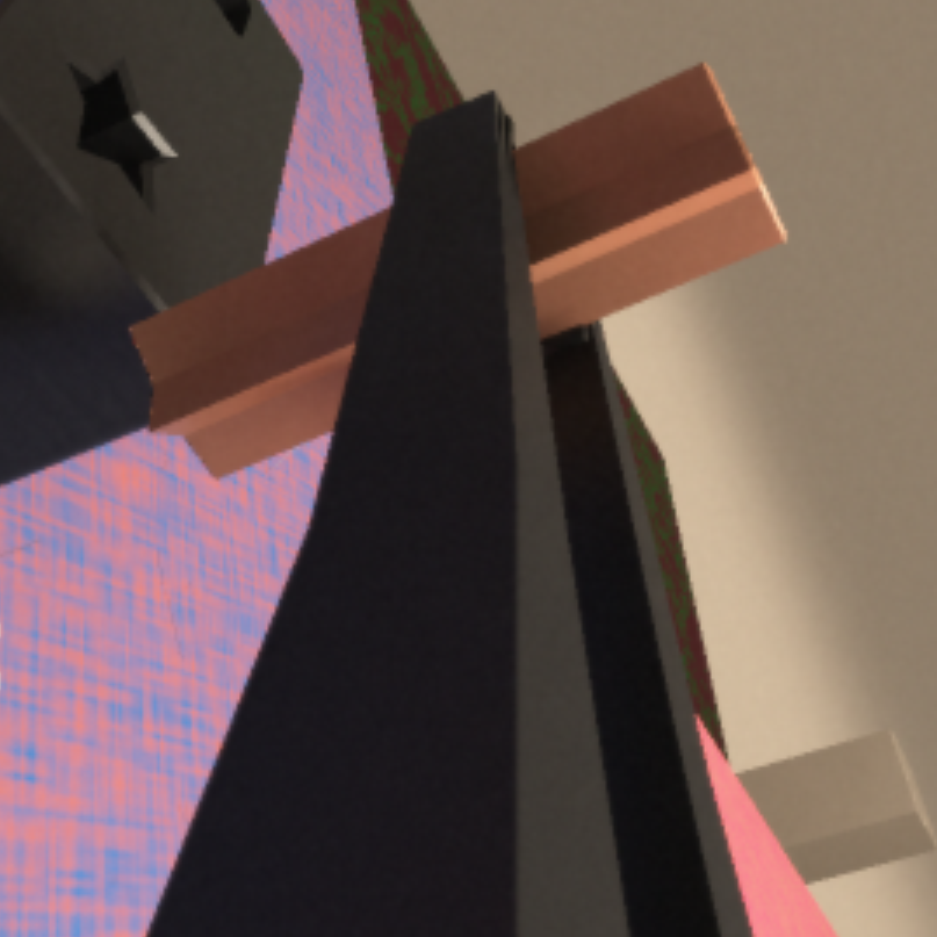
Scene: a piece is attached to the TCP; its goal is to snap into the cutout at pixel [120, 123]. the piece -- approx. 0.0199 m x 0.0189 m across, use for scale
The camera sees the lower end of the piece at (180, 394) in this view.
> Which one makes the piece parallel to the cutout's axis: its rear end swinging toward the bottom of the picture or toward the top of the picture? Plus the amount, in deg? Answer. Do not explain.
1° down
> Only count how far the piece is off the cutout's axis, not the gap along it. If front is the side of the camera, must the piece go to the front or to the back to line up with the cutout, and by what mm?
To the back, 20 mm.
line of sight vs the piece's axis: 61°
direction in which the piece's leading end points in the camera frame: [-0.89, 0.40, 0.22]
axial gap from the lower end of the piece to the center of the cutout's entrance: 2 mm
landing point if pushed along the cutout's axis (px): (163, 401)
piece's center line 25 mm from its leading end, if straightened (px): (374, 314)
